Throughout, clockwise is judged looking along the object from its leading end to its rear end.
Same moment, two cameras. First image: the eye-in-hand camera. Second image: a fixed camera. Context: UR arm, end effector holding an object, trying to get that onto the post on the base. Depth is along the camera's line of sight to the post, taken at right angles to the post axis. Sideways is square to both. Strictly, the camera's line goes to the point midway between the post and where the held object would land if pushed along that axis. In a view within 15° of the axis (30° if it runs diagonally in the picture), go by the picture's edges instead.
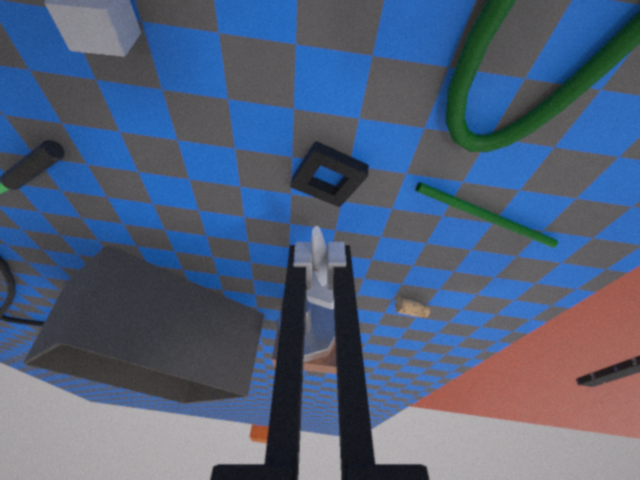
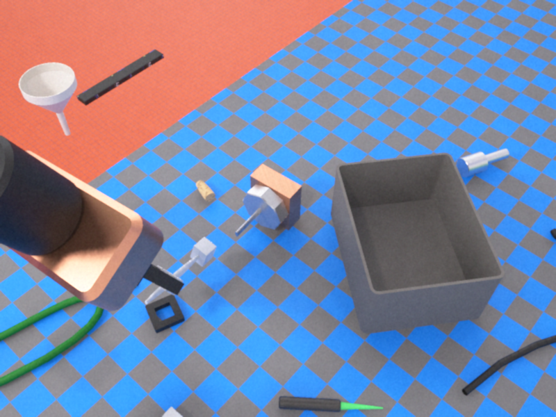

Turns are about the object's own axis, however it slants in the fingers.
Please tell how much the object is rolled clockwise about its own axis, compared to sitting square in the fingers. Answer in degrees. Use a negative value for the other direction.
-19

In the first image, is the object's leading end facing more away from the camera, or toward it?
away
